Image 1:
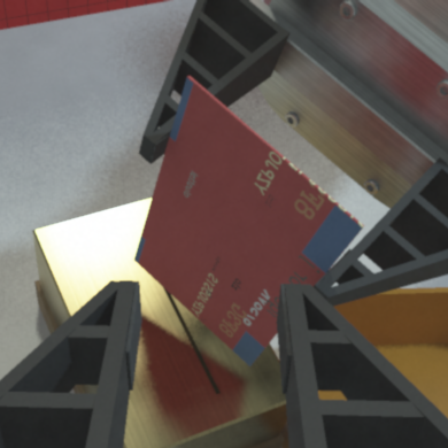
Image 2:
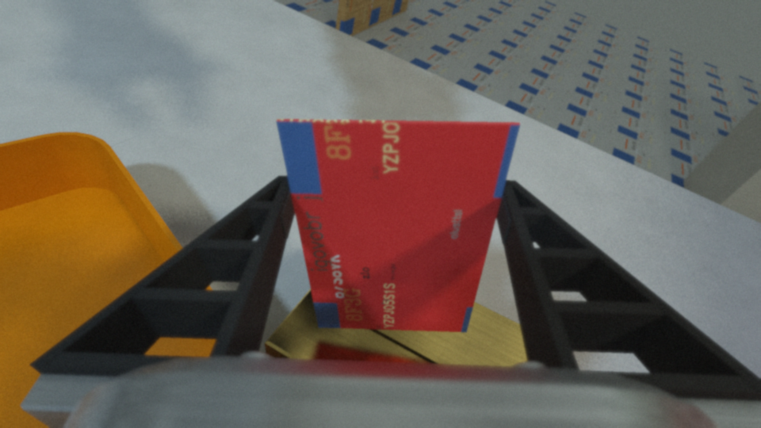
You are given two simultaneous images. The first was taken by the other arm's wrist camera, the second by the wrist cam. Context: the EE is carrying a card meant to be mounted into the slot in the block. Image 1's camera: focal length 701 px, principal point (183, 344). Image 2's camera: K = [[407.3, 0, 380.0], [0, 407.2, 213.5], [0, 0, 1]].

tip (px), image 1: (191, 312)
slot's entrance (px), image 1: (185, 327)
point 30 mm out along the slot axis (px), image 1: (194, 279)
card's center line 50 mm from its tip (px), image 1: (231, 233)
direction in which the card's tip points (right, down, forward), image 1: [-0.21, 0.39, 0.90]
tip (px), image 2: (392, 329)
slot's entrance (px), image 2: (389, 338)
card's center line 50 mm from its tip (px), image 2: (394, 234)
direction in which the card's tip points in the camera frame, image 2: [0.01, 0.73, 0.68]
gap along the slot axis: 9.2 mm
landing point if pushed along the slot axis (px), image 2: (388, 341)
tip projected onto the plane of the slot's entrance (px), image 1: (188, 325)
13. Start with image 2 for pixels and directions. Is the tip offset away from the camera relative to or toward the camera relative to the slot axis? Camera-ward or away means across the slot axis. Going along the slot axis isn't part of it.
toward
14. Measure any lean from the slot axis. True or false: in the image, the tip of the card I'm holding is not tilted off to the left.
True
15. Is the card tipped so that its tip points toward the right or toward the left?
Its tip points toward the right.
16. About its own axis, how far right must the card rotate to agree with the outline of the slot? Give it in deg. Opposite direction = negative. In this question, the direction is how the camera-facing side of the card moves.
-25.2
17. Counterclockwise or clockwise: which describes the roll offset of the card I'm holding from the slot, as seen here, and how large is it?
Counterclockwise, 25.2°.
